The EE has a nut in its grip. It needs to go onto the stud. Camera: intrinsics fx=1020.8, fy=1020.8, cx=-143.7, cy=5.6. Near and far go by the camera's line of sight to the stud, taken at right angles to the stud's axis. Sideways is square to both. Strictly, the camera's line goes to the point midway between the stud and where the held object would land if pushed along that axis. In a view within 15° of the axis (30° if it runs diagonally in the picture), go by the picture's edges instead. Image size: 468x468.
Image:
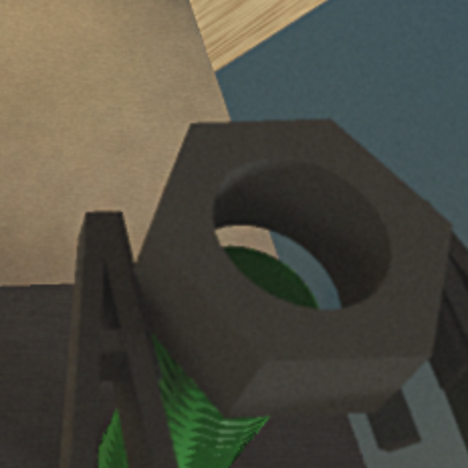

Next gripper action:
It's lined up and straight, so push it straight on.
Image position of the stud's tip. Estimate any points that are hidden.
(250,307)
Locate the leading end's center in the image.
(259,294)
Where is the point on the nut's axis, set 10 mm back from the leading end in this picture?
(282,257)
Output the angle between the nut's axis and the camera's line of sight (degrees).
33
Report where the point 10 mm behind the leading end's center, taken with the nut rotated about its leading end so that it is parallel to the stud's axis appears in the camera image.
(282,257)
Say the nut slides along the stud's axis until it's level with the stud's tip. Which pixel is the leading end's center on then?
(251,307)
